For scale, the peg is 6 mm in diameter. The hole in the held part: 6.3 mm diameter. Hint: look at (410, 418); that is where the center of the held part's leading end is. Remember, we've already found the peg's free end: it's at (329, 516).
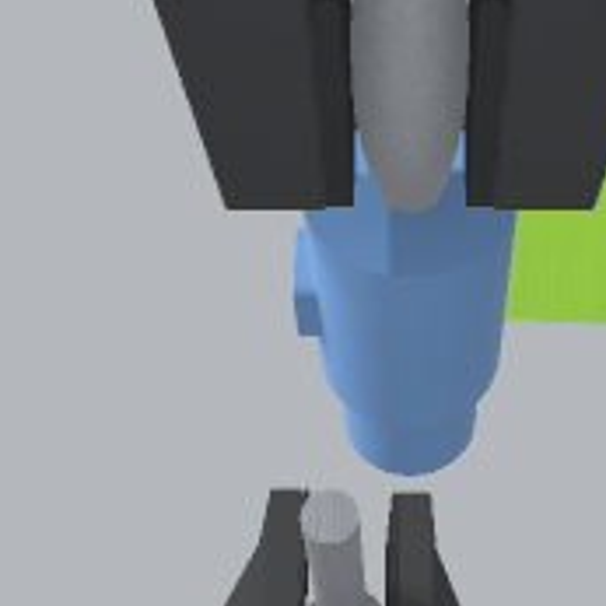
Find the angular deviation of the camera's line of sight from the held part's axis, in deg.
29
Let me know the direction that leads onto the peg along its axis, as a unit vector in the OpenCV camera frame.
[0.00, 0.54, 0.84]
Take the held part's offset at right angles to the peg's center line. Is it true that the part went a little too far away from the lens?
Yes
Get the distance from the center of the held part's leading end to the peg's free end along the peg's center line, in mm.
3.2
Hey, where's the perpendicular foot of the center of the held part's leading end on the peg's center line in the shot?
(327, 502)
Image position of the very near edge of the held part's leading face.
(414, 477)
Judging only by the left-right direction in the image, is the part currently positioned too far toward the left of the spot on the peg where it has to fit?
No
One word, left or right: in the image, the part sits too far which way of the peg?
right
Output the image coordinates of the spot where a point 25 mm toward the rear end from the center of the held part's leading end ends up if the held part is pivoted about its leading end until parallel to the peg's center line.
(410, 277)
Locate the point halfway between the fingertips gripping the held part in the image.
(409, 156)
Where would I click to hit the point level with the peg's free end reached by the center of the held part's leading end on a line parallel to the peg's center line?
(410, 432)
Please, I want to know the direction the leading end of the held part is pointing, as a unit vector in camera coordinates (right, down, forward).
[0.00, 0.54, 0.84]
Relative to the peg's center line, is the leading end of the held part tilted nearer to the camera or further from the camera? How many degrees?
0 deg
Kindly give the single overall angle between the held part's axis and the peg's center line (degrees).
0
